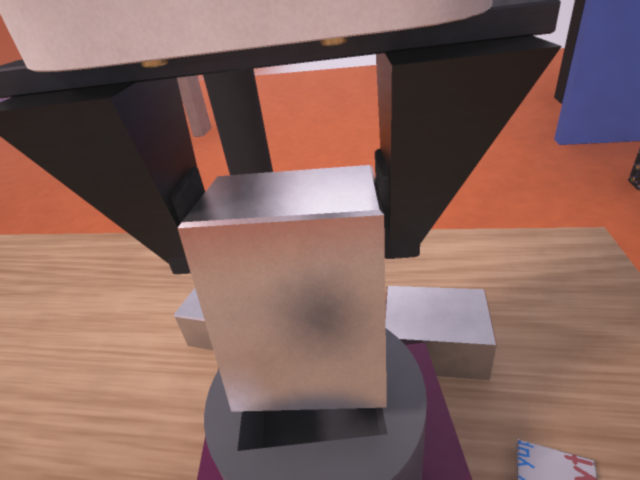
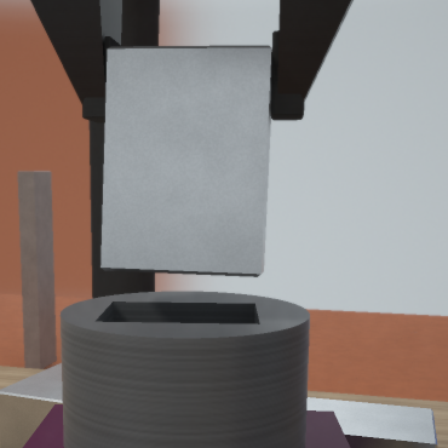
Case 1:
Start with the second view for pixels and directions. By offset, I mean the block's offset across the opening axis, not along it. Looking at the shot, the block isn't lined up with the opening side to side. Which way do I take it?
Left
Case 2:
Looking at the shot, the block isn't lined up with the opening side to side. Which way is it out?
Right
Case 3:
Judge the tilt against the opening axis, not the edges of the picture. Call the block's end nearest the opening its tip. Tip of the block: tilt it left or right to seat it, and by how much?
Right by 2°
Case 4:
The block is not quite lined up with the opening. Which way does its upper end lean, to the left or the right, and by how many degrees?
To the right, 2°
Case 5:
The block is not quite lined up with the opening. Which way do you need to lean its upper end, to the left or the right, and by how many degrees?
To the left, 2°
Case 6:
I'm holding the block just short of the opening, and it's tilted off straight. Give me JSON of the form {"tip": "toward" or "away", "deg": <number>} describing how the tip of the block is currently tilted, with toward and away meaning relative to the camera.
{"tip": "toward", "deg": 6}
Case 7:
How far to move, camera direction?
1 mm toward the camera.
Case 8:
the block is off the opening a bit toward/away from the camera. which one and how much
away, 1 mm
